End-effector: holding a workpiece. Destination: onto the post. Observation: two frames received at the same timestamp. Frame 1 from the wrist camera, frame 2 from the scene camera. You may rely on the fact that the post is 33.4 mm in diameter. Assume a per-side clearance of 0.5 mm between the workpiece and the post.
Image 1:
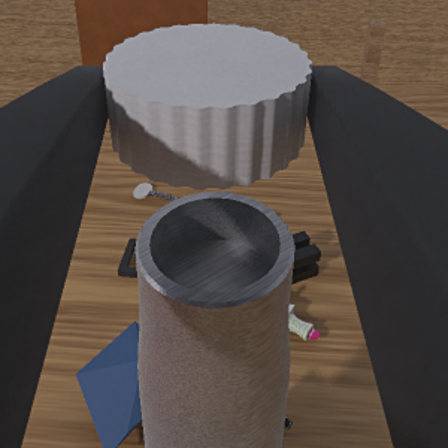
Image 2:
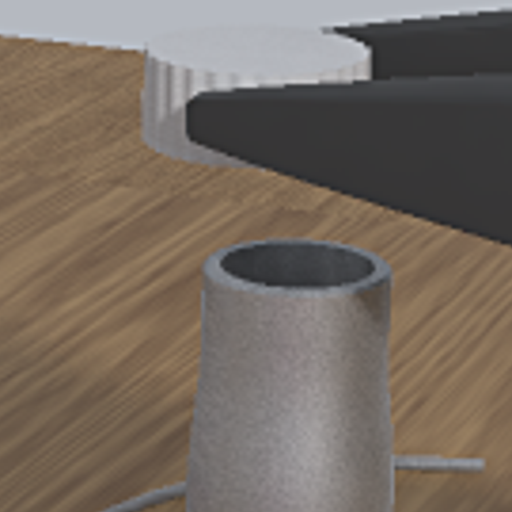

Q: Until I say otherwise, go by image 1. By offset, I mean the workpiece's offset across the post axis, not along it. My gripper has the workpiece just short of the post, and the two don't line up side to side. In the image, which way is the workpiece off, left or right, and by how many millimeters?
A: Left, 1.5 mm
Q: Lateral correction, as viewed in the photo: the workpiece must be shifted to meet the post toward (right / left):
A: Right
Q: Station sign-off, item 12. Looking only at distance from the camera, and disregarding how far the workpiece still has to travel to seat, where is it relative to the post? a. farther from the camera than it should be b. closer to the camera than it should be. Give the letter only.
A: a
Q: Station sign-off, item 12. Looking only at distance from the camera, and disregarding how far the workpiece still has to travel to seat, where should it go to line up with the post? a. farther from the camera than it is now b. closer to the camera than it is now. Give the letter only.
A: b
